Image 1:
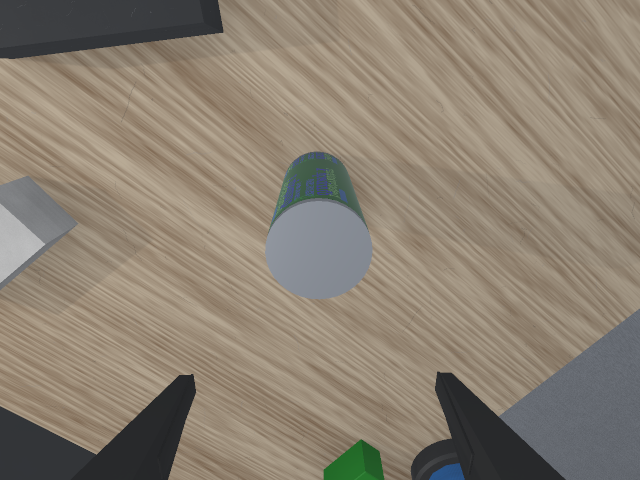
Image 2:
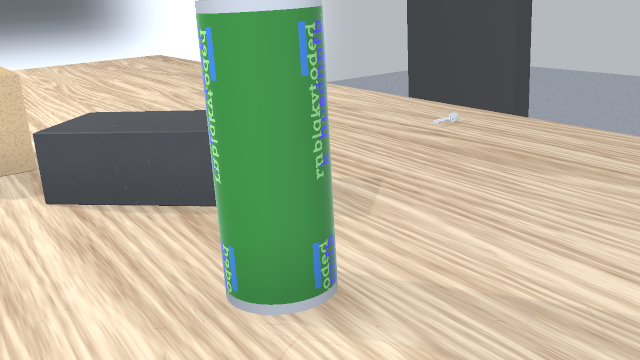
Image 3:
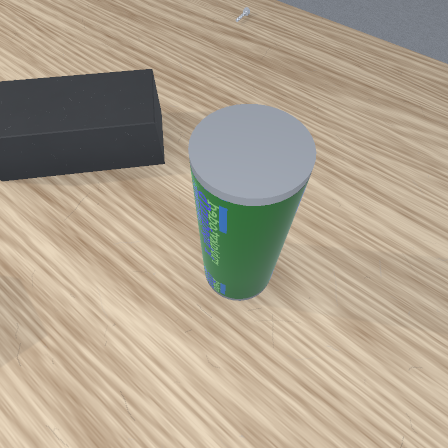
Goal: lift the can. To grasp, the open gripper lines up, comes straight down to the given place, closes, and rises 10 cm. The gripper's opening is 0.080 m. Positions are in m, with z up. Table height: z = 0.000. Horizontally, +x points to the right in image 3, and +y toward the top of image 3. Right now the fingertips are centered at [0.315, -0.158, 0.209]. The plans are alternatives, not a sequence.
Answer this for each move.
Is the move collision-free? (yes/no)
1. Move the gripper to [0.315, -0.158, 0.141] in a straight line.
yes
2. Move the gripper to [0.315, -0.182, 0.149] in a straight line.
yes
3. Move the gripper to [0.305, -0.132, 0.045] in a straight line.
no
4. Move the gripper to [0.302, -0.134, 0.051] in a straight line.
no
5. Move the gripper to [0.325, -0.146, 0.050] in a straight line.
no
